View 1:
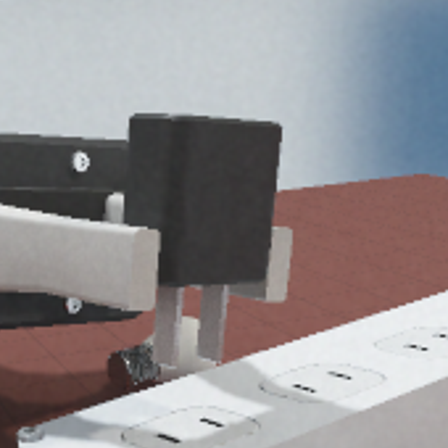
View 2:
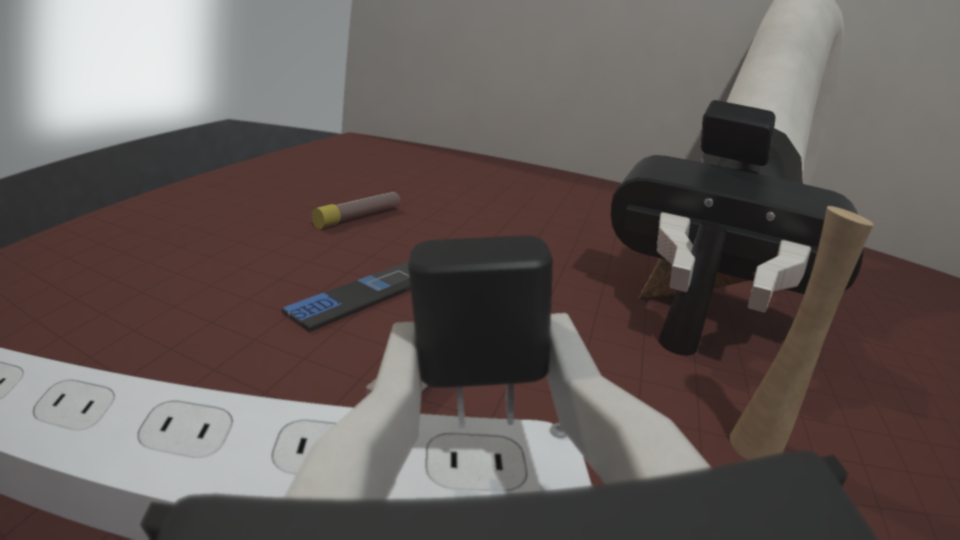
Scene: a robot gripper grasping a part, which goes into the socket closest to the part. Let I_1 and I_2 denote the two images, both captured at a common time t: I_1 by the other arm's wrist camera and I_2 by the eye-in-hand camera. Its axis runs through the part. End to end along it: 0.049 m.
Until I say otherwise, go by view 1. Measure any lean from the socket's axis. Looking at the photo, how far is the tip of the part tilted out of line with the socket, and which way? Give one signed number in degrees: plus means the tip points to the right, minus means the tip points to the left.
-6°
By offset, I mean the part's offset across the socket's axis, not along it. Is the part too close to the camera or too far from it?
Too close
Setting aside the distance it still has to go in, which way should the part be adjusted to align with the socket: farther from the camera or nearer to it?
Farther
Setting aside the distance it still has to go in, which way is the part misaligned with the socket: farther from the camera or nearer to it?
Nearer
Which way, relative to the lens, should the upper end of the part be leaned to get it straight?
Toward the lens
